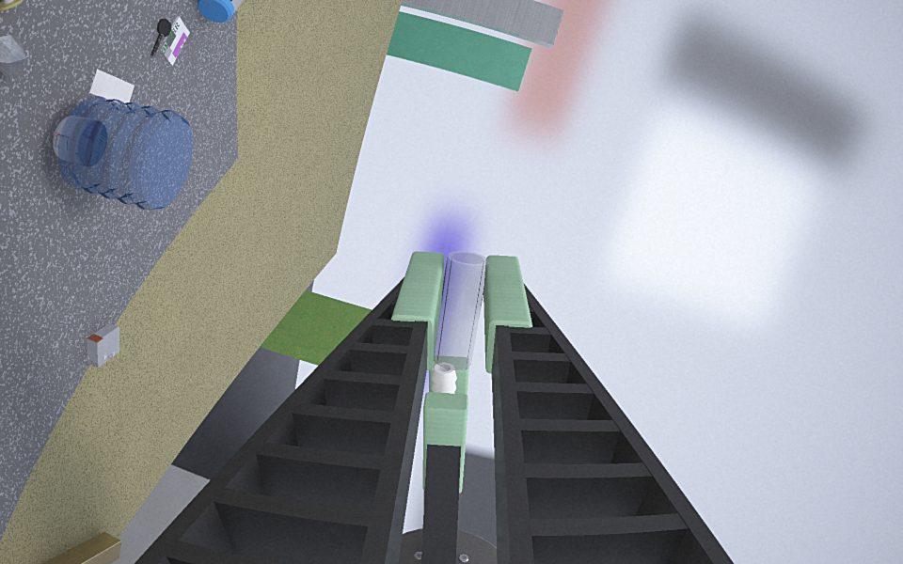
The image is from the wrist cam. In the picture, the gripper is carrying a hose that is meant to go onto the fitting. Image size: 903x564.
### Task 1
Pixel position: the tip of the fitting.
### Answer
(444,368)
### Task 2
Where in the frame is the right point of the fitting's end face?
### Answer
(454,368)
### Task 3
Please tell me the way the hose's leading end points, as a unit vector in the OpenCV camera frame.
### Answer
[-0.13, 0.92, 0.37]
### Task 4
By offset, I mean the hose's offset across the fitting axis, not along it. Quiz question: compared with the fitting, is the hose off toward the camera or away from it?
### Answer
Toward it
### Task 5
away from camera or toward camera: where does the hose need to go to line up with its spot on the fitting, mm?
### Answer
away from camera, 12.0 mm
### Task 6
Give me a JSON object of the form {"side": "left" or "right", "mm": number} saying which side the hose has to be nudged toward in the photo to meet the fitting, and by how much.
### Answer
{"side": "left", "mm": 2.3}
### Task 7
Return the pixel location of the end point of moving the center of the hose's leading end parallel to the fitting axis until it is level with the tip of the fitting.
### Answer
(450,391)
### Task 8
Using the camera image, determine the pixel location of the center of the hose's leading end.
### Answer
(452,360)
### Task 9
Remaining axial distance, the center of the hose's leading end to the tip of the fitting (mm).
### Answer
10.9 mm
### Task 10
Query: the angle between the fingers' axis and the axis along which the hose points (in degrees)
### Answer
93°
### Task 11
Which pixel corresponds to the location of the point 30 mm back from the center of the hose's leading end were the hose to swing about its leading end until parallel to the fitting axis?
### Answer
(456,260)
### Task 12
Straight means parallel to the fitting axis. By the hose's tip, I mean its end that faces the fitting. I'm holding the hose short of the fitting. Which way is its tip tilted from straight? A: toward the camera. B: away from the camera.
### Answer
A
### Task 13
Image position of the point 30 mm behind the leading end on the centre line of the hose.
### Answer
(467,259)
